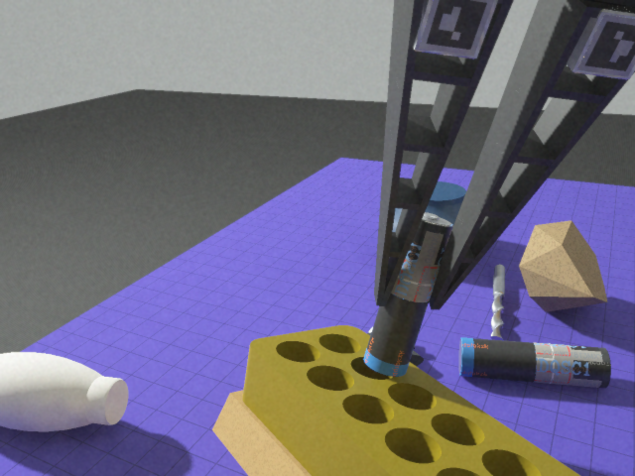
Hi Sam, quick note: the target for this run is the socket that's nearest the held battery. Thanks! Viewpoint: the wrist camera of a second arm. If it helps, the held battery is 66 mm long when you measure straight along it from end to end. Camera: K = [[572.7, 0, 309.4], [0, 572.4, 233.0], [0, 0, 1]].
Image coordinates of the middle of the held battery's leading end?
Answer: [384, 365]

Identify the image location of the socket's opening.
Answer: [373, 367]

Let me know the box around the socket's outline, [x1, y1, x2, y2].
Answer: [350, 356, 395, 379]

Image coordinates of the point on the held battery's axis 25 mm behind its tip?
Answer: [401, 311]

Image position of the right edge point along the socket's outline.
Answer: [395, 373]

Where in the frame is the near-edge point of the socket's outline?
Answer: [370, 378]

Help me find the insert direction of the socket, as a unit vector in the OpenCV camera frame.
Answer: [-0.15, 0.95, 0.26]

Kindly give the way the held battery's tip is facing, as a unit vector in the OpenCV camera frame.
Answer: [-0.24, 0.94, 0.24]

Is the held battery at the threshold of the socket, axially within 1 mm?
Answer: Yes

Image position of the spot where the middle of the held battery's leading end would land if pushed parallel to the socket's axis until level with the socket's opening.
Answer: [384, 367]

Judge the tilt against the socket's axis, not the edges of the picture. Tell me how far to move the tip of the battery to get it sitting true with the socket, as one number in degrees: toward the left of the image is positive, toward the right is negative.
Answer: -5°

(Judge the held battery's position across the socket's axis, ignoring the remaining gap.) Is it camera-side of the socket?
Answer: No.

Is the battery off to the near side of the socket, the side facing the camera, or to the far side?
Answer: far

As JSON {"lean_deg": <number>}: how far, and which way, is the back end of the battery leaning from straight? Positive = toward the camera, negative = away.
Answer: {"lean_deg": -2}
